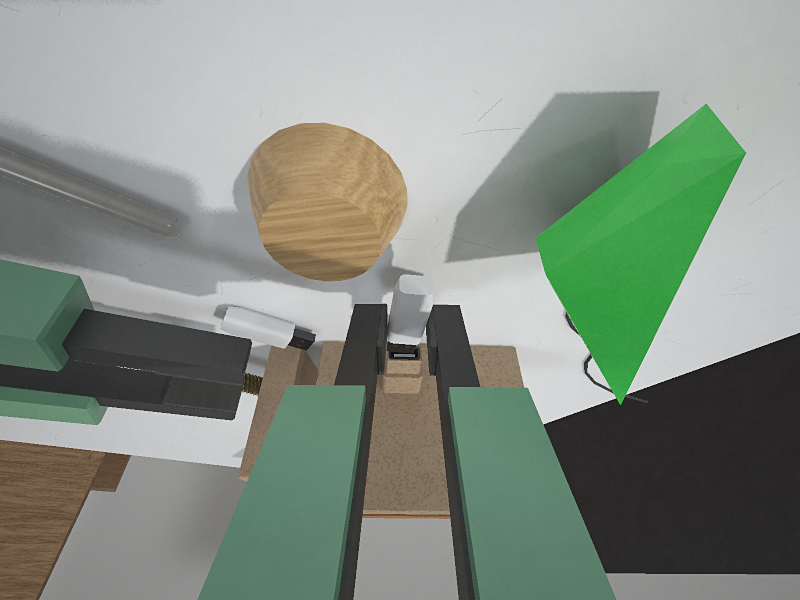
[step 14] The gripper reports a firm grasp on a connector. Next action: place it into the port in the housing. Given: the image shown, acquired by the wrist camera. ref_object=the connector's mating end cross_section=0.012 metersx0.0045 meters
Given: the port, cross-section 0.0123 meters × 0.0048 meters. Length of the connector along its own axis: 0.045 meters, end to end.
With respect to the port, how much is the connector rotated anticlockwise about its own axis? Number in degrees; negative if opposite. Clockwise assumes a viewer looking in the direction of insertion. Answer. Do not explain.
-1
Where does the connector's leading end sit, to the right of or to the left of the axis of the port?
Left
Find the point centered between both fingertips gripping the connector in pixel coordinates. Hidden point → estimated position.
[406, 317]
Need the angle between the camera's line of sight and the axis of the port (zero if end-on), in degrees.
29°
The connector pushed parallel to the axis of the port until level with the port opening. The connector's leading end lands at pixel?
[399, 353]
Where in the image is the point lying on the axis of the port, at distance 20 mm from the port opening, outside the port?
[407, 329]
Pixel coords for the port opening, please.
[404, 352]
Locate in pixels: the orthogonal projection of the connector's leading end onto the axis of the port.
[405, 347]
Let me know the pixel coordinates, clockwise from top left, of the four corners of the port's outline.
[391, 347], [417, 348], [418, 357], [390, 357]
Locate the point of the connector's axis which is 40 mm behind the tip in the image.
[414, 292]
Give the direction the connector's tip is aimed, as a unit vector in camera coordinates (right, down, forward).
[-0.13, 0.60, 0.79]
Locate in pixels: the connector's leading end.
[400, 348]
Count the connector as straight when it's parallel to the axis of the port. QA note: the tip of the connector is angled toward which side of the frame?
Left
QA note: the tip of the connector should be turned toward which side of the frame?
Right
